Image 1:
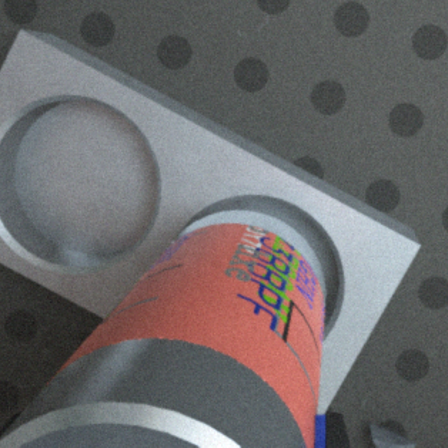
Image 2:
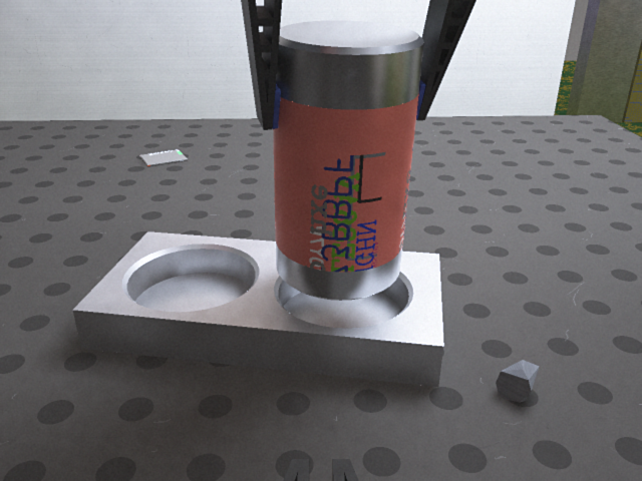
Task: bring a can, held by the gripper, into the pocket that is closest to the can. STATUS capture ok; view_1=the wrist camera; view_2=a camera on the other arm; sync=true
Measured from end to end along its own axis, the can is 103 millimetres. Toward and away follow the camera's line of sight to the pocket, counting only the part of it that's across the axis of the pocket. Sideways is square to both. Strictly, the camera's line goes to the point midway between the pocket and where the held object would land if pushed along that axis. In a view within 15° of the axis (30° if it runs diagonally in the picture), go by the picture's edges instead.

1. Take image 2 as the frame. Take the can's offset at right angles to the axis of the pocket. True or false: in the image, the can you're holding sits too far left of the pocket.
True
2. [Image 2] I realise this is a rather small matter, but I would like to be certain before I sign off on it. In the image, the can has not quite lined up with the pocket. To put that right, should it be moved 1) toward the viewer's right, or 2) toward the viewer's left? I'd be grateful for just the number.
1
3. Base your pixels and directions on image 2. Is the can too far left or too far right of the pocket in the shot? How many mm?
Left, 3 mm
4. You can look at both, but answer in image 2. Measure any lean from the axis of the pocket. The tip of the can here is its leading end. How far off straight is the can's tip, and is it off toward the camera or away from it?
2.9°, away from the camera
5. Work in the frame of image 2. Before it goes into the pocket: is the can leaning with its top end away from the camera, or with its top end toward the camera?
toward
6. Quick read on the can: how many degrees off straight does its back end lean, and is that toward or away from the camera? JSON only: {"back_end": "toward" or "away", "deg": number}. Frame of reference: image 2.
{"back_end": "toward", "deg": 2.9}
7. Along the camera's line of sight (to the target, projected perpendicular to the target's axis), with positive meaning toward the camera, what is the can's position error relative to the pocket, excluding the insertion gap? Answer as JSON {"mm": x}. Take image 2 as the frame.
{"mm": -1}
